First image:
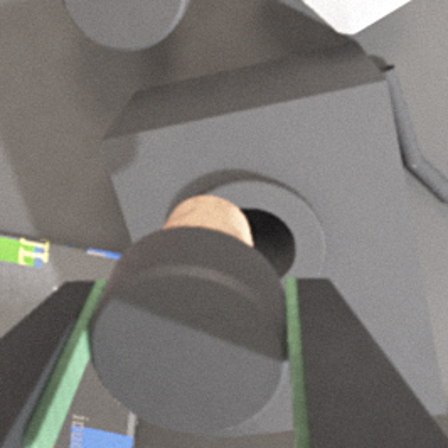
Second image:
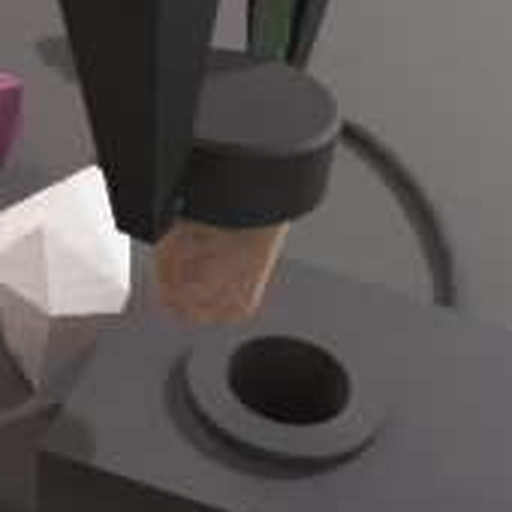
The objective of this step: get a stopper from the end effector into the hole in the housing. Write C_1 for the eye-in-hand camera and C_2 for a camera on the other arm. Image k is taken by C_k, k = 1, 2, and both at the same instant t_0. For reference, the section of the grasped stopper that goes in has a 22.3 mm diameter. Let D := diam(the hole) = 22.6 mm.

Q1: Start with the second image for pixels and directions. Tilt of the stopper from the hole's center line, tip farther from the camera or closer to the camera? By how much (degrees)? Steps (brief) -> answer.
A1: If it were straight, the stopper would be seen about 52° from end-on
It's seen about 52° from end-on
Its rear end leans 52 - 52 = 0°
Answer: 0°
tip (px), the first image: [207, 232]
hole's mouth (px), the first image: [250, 248]
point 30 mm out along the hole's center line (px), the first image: [246, 332]
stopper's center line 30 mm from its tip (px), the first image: [190, 329]
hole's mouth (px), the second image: [288, 378]
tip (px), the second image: [205, 290]
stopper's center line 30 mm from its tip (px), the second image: [227, 130]
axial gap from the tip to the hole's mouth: 17.6 mm
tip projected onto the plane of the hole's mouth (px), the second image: [193, 368]
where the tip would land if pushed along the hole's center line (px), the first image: [214, 194]
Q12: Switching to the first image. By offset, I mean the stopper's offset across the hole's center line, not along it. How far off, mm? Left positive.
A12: 10.0 mm
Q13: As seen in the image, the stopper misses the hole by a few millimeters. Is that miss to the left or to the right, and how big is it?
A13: To the left, 10.0 mm
